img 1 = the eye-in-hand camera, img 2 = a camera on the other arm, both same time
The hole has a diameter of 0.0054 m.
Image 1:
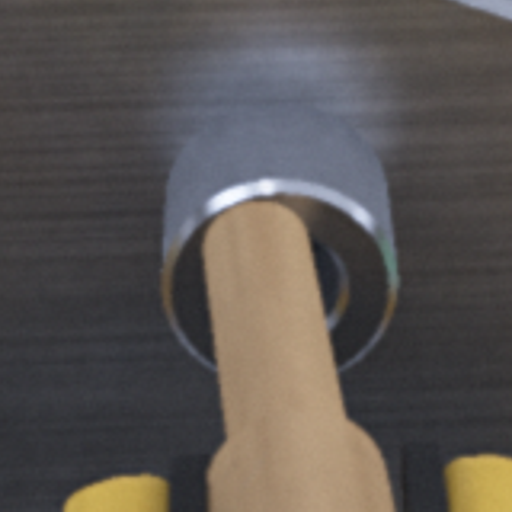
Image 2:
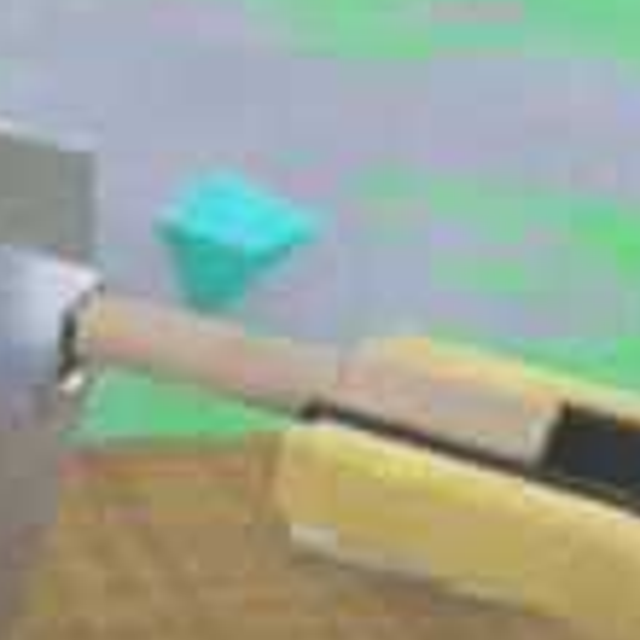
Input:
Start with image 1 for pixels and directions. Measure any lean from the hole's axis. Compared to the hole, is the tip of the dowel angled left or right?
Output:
Left.
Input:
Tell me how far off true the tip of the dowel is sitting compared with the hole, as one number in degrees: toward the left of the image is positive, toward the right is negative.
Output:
4°
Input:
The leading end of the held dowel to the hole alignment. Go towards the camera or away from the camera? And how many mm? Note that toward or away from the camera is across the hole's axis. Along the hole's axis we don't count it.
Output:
Away, 2 mm
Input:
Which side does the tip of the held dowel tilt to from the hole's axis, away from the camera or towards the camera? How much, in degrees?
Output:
0°
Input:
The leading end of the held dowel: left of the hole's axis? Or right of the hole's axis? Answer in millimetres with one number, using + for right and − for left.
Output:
-1
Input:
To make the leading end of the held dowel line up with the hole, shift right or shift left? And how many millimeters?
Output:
Right, 1 mm
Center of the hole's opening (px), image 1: (280, 289)
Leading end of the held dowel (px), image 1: (255, 244)
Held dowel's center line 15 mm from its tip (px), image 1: (289, 446)
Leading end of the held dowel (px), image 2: (83, 322)
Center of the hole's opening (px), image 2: (80, 348)
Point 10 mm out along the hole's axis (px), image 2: (218, 393)
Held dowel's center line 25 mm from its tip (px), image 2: (465, 429)
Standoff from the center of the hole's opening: 0 mm
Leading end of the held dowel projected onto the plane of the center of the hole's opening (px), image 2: (79, 321)
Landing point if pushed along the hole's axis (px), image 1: (255, 241)
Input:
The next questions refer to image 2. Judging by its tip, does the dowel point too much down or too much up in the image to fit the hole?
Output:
down
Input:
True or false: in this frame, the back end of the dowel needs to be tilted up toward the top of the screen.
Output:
False
